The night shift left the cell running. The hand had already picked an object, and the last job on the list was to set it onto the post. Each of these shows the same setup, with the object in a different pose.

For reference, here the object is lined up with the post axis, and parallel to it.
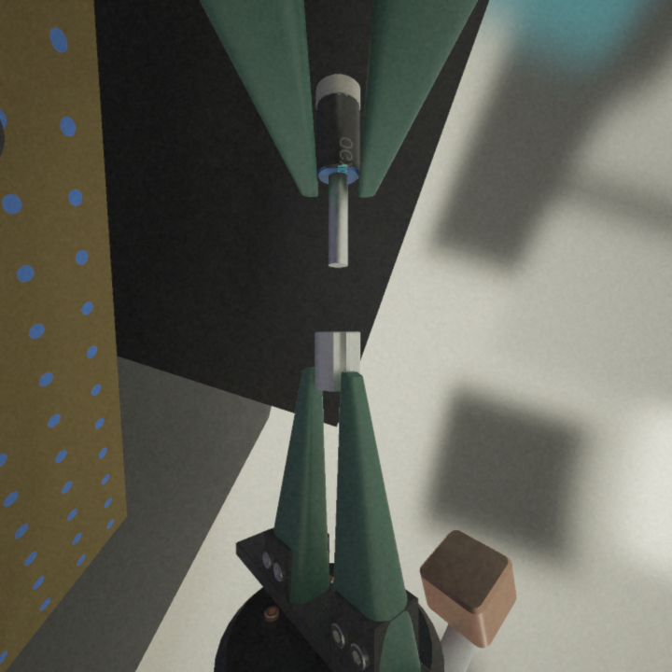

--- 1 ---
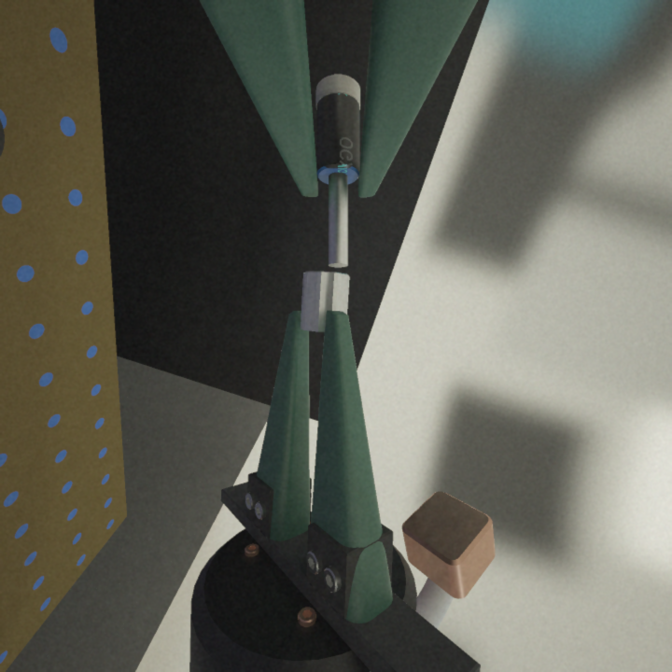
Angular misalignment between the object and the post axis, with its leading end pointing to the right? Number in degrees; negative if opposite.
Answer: 3.4

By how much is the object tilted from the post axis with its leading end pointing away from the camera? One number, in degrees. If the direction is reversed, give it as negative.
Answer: -4.6

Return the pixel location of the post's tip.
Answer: (338, 265)

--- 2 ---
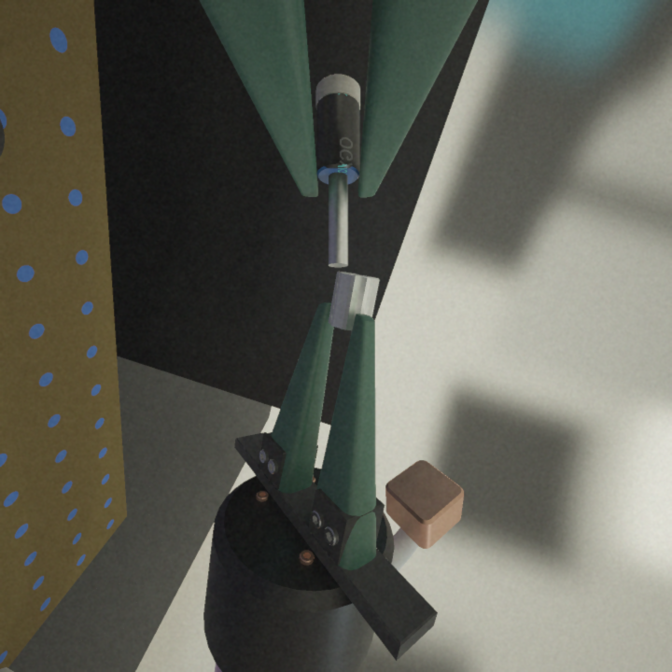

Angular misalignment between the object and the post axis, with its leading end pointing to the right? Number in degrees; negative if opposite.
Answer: 10.3

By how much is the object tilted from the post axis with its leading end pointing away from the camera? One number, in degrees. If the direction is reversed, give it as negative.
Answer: -12.1

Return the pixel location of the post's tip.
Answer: (338, 265)

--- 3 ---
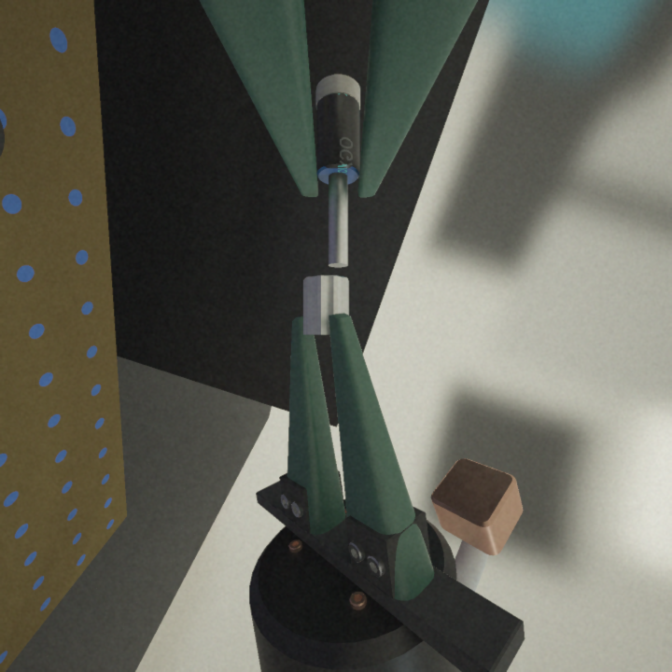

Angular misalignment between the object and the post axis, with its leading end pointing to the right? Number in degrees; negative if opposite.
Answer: 0.0

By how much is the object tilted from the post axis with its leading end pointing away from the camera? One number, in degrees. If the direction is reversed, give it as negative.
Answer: 0.0

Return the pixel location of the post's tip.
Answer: (338, 265)

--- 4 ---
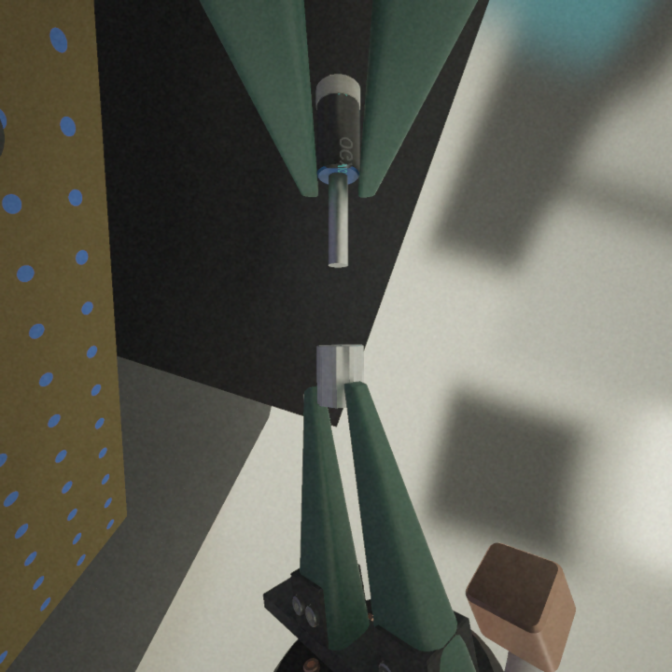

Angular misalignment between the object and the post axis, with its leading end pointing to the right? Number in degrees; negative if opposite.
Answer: -0.4

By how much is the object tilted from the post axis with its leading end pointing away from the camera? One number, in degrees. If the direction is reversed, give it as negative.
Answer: 0.4

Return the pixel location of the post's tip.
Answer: (338, 265)

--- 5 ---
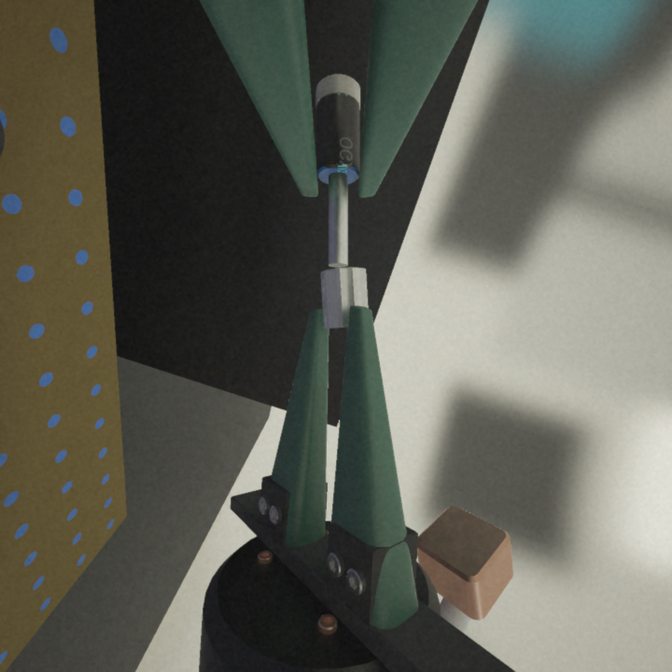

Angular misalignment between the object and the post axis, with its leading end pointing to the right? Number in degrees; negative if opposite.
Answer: -3.6

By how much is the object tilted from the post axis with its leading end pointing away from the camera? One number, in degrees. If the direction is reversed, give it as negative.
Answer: -2.2

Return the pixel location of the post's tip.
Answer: (338, 265)

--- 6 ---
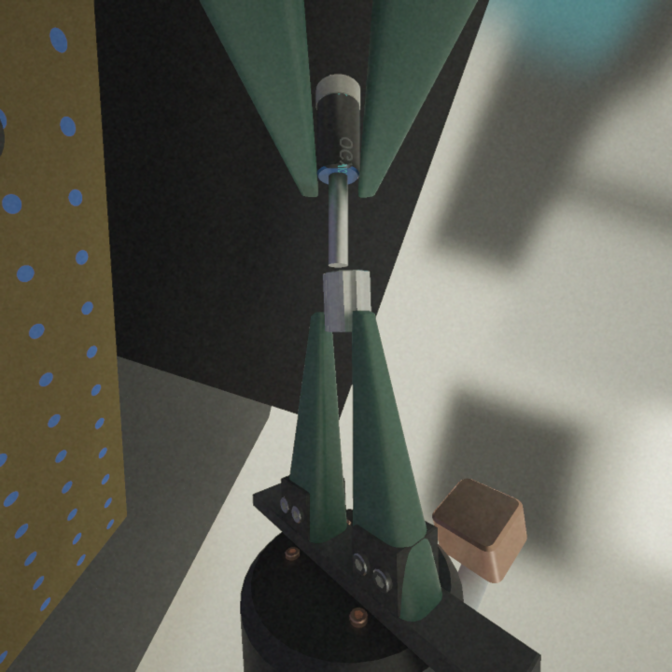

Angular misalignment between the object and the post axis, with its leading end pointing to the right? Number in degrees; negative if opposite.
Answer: -2.2

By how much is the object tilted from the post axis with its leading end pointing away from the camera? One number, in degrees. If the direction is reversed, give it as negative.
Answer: -3.8

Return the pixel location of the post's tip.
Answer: (338, 265)

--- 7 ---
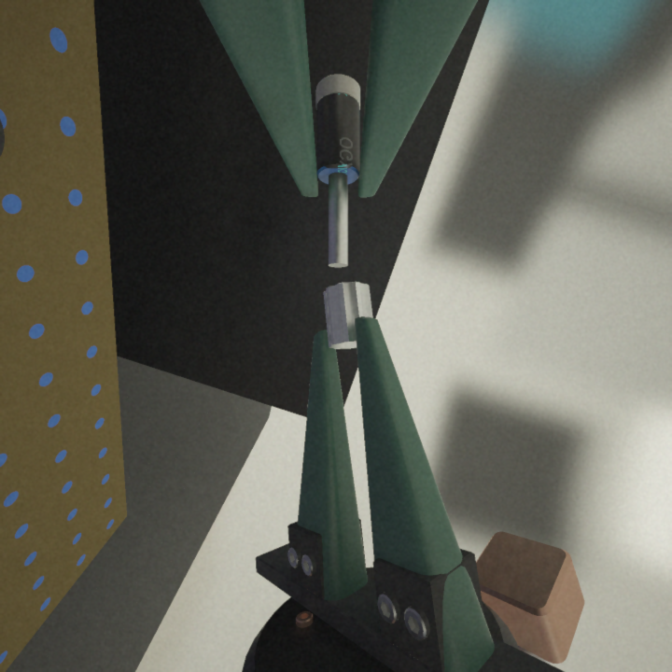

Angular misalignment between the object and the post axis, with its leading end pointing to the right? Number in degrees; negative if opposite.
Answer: -6.1

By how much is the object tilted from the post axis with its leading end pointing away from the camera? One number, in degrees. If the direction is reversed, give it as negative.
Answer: 10.0

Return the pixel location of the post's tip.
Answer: (338, 265)
